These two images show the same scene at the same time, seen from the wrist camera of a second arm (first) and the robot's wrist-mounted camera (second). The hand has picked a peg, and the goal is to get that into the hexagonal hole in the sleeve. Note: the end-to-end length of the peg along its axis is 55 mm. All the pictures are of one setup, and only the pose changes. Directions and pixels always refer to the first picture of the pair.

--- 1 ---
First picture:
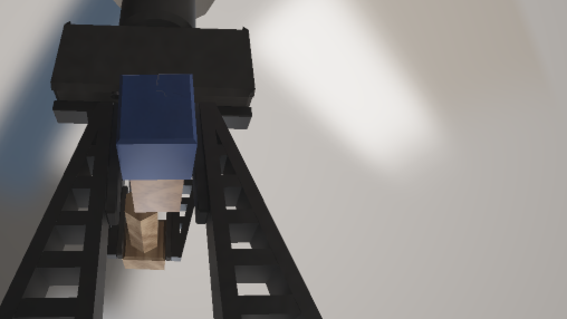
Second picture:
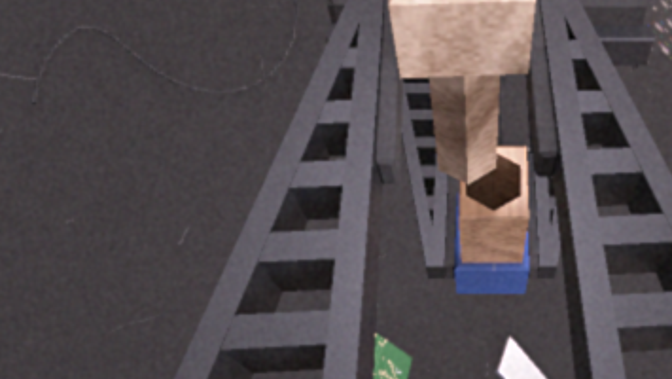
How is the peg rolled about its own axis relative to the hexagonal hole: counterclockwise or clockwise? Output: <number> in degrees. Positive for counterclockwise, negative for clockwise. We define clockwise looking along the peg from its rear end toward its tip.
2.9
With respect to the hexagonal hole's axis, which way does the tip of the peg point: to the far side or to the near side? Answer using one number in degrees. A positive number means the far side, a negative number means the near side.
0.9
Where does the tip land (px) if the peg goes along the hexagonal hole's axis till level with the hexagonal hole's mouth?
(140, 192)

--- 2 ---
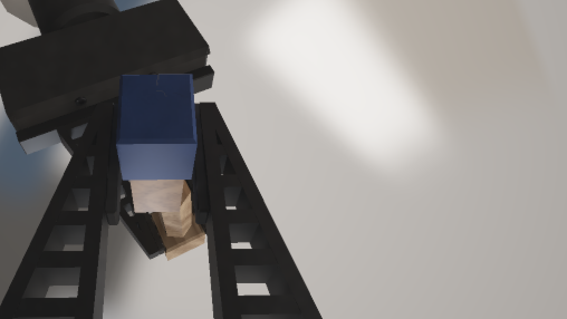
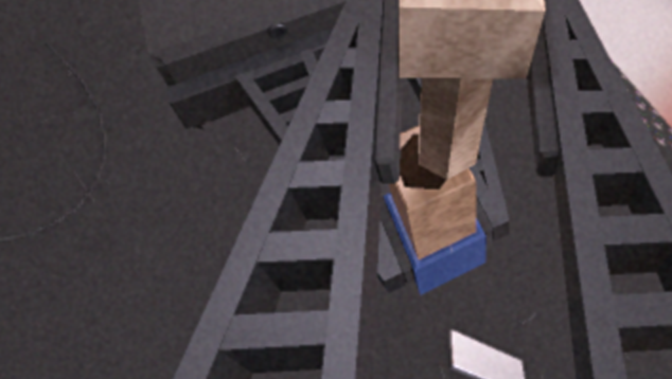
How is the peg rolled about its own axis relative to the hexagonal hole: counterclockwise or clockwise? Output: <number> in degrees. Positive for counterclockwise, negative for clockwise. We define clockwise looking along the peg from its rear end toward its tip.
-23.4
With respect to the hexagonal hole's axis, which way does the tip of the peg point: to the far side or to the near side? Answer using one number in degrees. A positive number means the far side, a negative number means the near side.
-3.1
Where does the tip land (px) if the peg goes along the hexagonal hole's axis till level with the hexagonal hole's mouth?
(171, 189)
